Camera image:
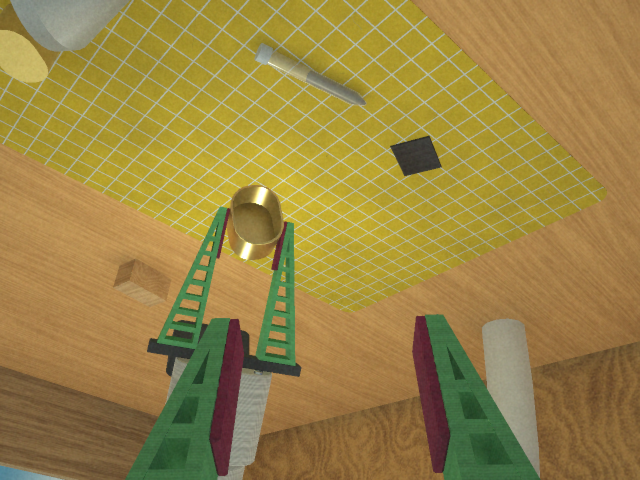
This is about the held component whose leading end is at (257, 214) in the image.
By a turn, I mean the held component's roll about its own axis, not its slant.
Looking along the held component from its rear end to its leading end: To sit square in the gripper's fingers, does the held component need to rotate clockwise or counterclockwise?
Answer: Counterclockwise
